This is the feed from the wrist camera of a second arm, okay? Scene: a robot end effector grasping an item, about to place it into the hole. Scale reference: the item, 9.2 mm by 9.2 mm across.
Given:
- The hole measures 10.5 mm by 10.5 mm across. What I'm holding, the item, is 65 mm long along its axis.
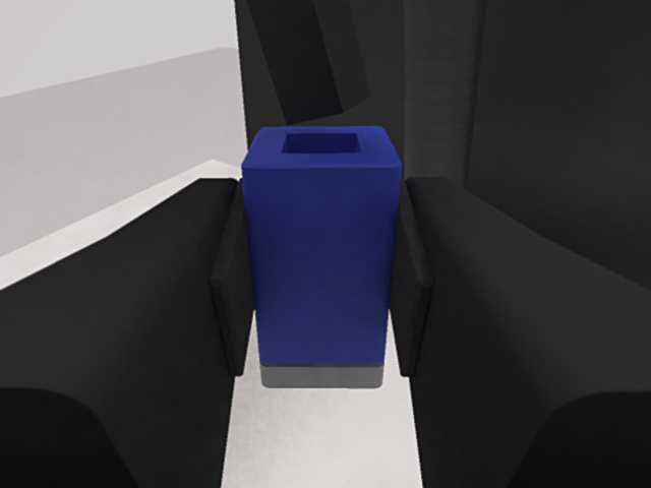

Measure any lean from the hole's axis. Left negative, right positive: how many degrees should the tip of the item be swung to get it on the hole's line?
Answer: -16.5°

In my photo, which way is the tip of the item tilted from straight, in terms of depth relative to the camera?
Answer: Toward the camera

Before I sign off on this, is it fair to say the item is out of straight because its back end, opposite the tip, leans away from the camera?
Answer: Yes

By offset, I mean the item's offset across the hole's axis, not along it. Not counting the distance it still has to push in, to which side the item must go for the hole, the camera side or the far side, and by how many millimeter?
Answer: To the camera side, 2.8 mm.

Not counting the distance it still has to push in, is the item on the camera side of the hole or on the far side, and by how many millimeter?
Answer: On the far side, 2.8 mm.

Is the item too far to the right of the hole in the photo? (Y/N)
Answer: Y

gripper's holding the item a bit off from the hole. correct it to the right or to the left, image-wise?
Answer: to the left
